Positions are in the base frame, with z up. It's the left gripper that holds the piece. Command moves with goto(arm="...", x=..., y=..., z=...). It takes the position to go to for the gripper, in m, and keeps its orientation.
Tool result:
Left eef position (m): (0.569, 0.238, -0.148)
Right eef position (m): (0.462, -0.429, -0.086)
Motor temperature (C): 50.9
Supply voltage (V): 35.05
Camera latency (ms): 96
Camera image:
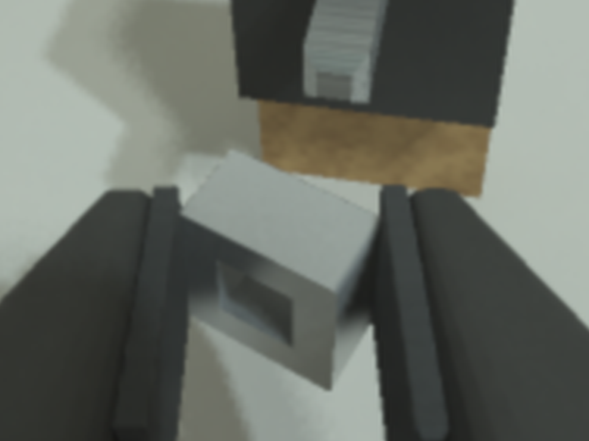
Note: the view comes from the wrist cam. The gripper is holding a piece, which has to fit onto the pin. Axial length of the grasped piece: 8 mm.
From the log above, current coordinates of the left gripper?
(0.569, 0.238, -0.148)

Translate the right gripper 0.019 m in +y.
goto(arm="right", x=0.462, y=-0.410, z=-0.086)

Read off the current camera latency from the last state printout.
96 ms
